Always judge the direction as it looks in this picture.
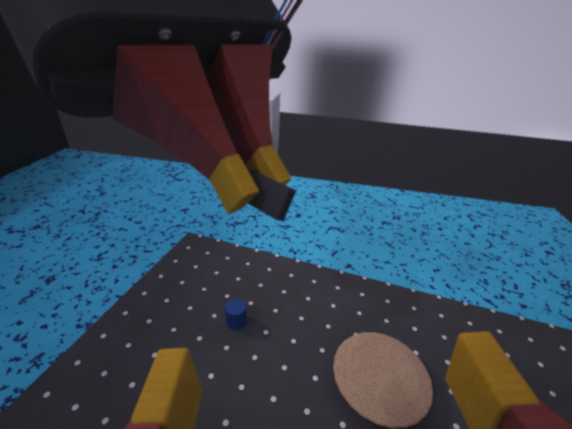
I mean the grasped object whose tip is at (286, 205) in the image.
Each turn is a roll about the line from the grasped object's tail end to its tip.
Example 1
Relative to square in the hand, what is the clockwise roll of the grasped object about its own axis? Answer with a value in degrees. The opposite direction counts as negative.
29
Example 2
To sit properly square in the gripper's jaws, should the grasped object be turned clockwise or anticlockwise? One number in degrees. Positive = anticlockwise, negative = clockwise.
29
